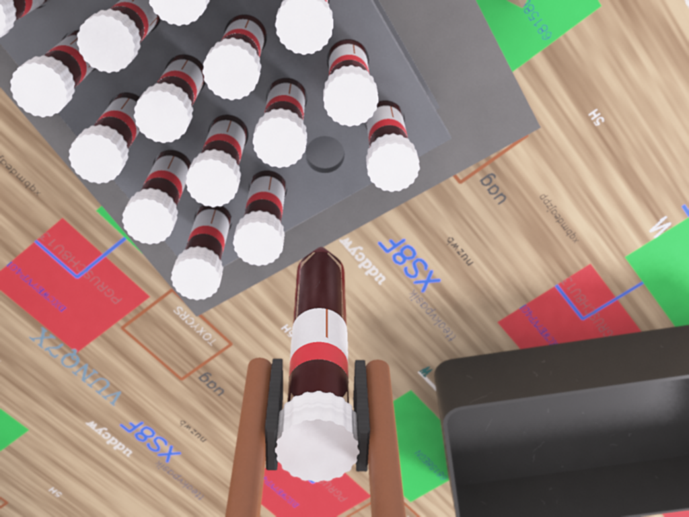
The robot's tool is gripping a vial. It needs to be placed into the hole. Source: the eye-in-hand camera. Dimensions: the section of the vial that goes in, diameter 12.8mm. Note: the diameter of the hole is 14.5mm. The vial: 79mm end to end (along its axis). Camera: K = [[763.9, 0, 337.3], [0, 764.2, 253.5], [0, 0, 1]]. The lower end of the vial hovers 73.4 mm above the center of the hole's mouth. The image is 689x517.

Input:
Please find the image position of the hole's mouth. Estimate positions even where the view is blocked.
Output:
[324, 154]

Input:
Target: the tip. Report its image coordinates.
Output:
[321, 251]

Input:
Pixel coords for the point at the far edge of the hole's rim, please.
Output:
[324, 173]

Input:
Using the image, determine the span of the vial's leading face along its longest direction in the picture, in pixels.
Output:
11 px

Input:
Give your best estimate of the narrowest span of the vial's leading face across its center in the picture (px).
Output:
10 px

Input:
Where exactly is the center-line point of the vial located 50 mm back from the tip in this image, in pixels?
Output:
[319, 360]

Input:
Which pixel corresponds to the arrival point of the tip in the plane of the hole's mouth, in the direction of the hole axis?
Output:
[323, 154]

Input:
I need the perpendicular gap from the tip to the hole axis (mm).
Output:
0.7 mm
